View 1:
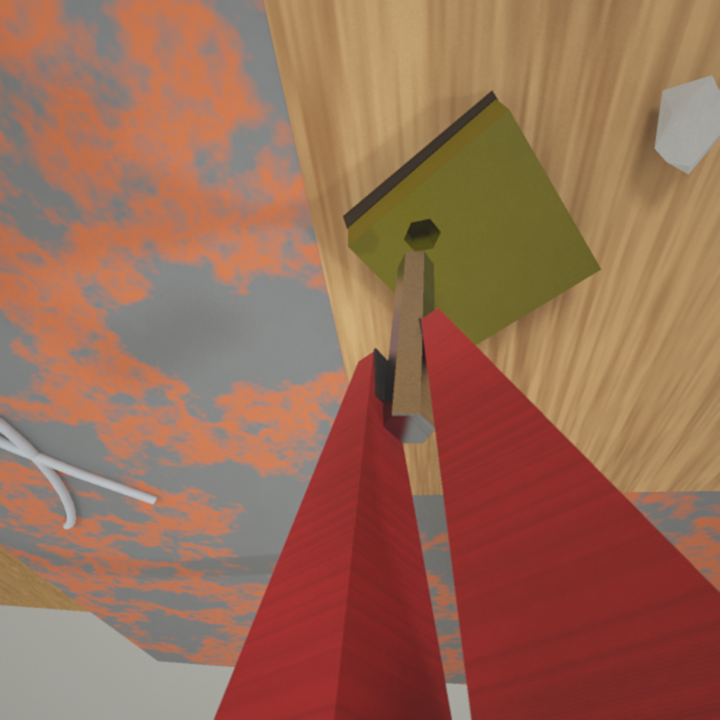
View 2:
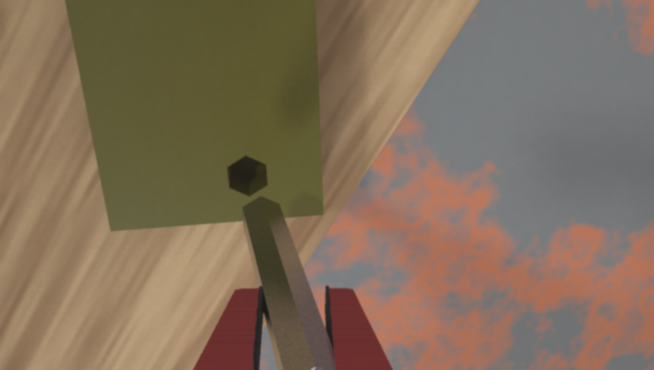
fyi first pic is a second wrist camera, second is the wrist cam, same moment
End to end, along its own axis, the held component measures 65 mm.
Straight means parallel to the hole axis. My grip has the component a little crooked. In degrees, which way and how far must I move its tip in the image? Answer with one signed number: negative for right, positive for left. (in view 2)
-8°
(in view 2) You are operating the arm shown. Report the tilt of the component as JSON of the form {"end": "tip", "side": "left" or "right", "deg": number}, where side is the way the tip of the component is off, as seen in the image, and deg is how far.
{"end": "tip", "side": "left", "deg": 8}
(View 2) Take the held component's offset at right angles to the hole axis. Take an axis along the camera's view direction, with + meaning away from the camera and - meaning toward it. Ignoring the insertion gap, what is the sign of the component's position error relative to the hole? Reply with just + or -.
+
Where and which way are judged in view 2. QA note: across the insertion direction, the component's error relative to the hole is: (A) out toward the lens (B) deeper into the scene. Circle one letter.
B
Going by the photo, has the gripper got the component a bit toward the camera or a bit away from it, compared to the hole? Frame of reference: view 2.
A bit away from the camera, 3 mm.
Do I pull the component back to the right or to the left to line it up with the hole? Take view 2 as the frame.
left
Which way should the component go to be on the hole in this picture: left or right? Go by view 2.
left
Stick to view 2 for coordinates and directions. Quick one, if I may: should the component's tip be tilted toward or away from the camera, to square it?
Away
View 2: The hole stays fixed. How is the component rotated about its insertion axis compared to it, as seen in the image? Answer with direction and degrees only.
clockwise 3 degrees
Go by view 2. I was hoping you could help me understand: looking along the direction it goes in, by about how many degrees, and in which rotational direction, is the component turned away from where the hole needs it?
3° clockwise
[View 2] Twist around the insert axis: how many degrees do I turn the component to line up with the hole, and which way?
3°, counterclockwise
